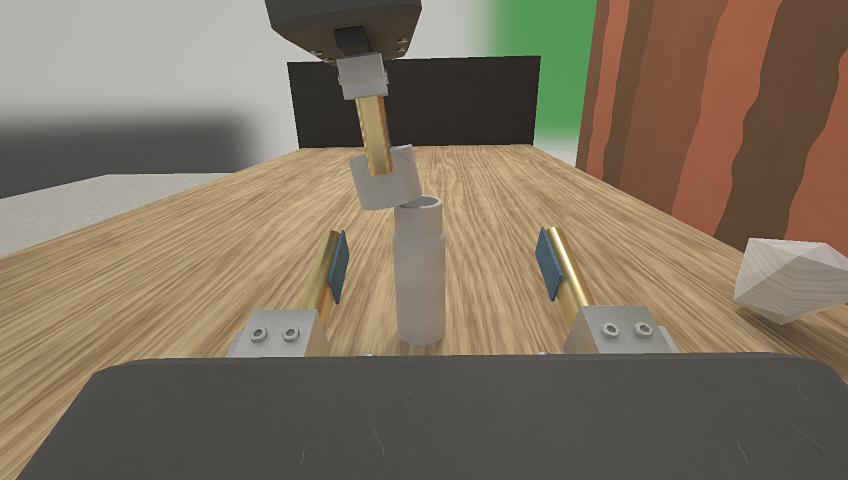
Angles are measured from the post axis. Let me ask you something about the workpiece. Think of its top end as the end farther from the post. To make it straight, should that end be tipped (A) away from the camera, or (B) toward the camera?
B

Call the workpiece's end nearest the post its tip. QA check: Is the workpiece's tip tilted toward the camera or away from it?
The tip is tilted 3° toward the camera.

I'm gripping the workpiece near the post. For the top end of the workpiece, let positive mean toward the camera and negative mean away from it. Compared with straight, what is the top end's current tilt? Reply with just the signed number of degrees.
-3

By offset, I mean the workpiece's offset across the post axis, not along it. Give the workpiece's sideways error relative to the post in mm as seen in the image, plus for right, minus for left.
-15.8 mm

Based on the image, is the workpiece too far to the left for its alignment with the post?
Yes

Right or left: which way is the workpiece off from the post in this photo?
It's off to the left.

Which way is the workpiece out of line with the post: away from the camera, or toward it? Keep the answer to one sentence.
It is out of line toward the camera.

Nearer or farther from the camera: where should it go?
farther

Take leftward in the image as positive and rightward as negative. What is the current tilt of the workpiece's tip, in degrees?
-11°

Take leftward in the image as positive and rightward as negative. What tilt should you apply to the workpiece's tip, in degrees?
11°
